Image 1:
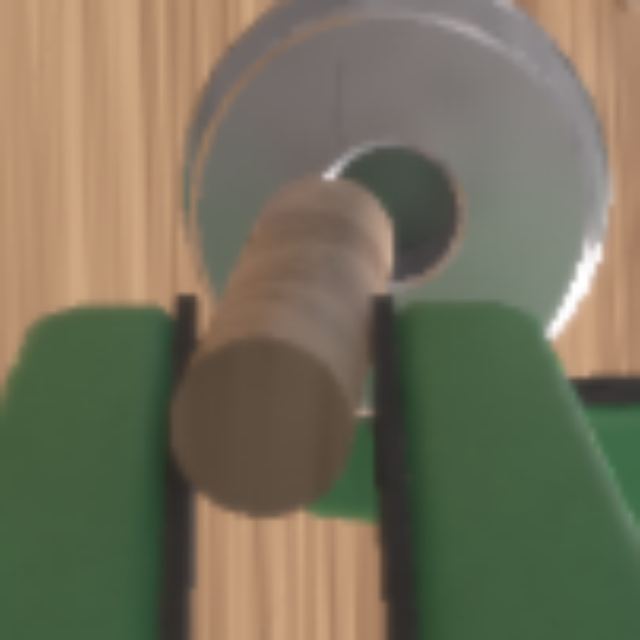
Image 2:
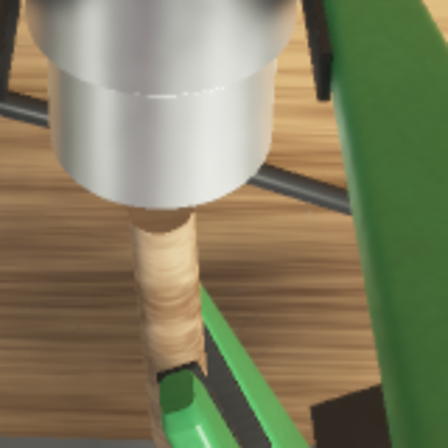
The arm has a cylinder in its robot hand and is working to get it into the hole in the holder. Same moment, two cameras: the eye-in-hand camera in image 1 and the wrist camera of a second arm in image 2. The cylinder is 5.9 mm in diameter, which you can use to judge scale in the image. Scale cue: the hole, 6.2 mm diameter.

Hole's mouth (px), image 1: (391, 214)
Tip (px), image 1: (323, 244)
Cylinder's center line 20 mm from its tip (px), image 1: (287, 350)
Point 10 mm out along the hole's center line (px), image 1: (389, 240)
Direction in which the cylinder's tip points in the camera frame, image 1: [0.08, -0.10, 0.99]
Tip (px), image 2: (160, 208)
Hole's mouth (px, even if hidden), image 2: (161, 131)
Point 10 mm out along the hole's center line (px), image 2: (160, 219)
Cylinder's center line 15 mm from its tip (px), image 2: (171, 321)
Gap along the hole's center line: 11.3 mm
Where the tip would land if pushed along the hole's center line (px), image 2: (160, 109)
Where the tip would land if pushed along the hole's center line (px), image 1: (330, 215)
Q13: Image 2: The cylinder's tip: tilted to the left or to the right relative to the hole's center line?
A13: Left
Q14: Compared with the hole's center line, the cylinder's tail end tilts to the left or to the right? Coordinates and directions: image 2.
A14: Right
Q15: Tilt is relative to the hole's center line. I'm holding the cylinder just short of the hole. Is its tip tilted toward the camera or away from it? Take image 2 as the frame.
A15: Toward the camera.
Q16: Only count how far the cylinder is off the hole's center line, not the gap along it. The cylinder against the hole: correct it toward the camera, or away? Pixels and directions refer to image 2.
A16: toward the camera
